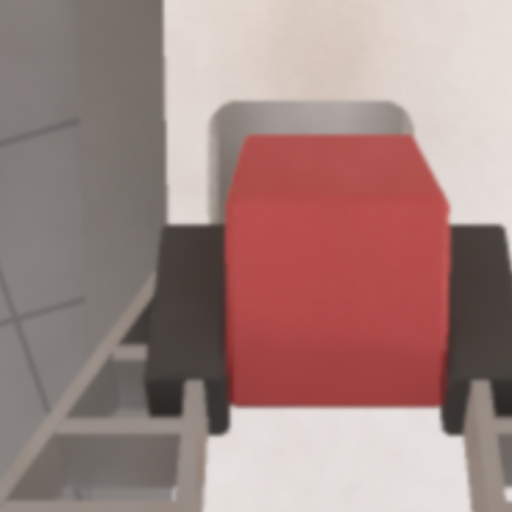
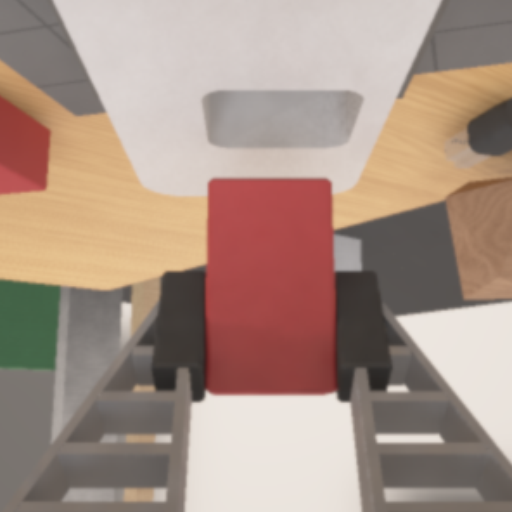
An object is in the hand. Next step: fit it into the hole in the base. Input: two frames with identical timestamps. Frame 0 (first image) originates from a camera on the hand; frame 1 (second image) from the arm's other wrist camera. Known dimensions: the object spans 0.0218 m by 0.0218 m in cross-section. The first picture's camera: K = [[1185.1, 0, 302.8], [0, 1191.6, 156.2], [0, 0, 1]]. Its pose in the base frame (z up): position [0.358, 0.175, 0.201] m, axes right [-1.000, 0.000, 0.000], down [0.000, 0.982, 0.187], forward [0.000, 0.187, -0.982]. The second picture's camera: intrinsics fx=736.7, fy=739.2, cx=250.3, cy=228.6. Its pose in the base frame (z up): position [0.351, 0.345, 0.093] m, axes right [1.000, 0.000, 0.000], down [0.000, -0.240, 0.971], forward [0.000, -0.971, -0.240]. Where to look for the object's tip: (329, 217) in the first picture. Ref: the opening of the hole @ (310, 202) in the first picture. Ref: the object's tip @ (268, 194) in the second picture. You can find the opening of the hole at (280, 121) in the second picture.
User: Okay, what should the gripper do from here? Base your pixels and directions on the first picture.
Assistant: It's lined up and straight, so slide it straight in.
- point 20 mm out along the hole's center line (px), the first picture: (311, 239)
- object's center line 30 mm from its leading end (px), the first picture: (335, 285)
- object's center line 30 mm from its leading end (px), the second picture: (269, 356)
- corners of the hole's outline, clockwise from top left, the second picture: (199, 89), (367, 89), (346, 148), (209, 148)
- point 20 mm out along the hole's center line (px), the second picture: (281, 223)
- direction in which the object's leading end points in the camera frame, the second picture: [0.00, -0.97, 0.24]
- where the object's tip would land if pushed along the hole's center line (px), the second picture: (268, 124)
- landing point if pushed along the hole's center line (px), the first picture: (327, 193)
